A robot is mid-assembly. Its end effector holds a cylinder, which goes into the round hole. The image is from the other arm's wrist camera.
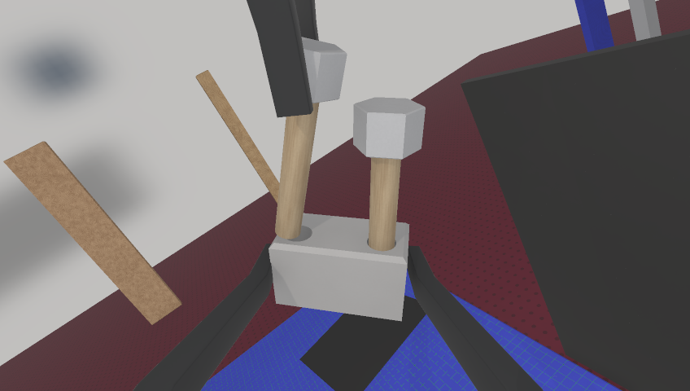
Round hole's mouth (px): (298, 233)
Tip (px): (287, 230)
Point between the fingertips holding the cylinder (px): (304, 103)
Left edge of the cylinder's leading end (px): (274, 230)
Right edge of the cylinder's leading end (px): (300, 231)
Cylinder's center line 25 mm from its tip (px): (293, 187)
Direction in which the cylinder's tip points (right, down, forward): [-0.18, 0.84, 0.51]
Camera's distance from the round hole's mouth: 17.7 cm
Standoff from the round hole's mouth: 2 mm
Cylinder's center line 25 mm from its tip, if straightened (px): (283, 185)
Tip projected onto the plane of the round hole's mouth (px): (288, 234)
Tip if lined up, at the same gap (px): (298, 229)
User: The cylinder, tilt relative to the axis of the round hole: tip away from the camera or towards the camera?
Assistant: Away
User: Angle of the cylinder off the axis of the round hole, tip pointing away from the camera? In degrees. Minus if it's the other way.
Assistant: +5
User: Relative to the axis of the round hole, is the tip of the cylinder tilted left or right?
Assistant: Left
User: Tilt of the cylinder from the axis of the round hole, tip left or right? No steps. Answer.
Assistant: Left
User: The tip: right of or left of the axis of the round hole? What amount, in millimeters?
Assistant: 5 mm left
